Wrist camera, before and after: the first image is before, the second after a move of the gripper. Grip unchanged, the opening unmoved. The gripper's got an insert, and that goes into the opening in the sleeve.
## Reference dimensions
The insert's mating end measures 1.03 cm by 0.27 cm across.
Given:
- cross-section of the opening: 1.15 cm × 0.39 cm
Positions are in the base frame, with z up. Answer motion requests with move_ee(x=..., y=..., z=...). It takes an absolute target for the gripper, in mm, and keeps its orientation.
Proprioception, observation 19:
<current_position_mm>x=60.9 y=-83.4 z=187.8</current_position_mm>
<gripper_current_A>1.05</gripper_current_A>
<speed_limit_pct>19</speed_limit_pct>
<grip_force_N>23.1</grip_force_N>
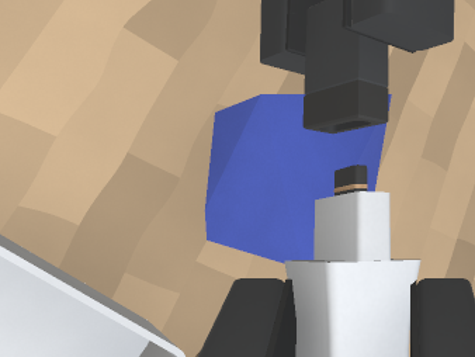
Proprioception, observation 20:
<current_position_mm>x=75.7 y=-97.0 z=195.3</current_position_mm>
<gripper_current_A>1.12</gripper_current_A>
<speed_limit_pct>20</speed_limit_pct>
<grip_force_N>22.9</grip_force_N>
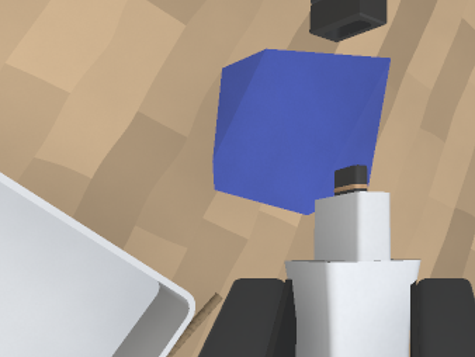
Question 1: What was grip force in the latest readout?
22.9 N
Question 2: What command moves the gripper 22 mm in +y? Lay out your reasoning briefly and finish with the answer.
Now at x=75.7 y=-97.0 z=195.3
Move by x=0.0 y=22.0 z=0.0
x: 75.7 + 0.0 = 75.7
y: -97.0 + 22.0 = -75.0
z: 195.3 + 0.0 = 195.3
Answer: move_ee(x=75.7, y=-75.0, z=195.3)
